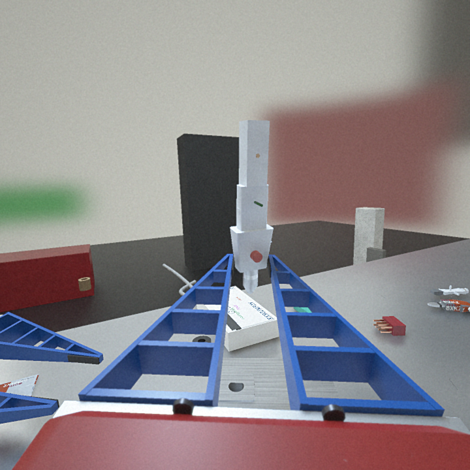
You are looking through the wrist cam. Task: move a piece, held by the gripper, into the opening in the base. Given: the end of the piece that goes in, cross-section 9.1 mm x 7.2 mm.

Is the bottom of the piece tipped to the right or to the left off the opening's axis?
Left

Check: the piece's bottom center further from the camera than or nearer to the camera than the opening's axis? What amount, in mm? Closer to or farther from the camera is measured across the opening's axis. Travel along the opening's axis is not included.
Further, 2.5 mm

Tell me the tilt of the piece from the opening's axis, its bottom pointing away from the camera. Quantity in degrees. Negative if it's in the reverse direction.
10

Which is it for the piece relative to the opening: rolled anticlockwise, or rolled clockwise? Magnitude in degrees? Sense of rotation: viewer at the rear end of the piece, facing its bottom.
Anticlockwise, 24°

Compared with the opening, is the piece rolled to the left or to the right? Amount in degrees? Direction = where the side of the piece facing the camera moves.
Right, 24°
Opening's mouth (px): (236, 386)
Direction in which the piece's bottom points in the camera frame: [0.00, 0.94, 0.34]
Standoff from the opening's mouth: 65.0 mm
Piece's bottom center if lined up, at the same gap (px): (232, 294)
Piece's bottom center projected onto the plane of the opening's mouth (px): (252, 383)
